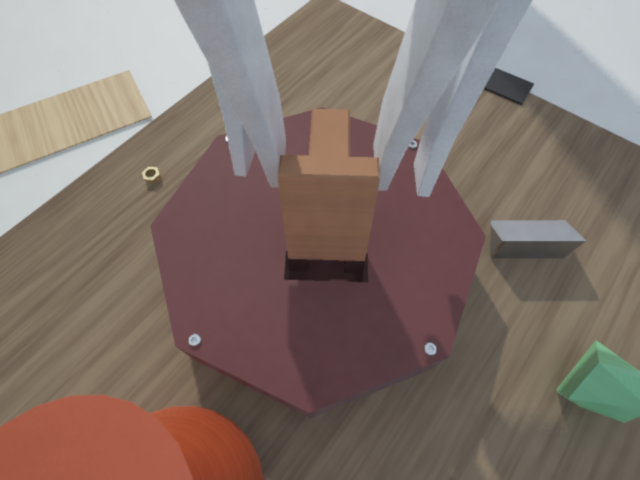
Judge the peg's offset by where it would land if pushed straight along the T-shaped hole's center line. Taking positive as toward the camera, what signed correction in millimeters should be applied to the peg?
+4 mm
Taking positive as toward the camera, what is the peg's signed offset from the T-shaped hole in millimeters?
-4 mm
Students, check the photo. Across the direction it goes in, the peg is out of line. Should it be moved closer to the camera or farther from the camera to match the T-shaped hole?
Closer
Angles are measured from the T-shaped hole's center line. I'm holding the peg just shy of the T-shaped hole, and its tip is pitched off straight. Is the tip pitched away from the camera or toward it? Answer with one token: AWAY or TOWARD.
TOWARD
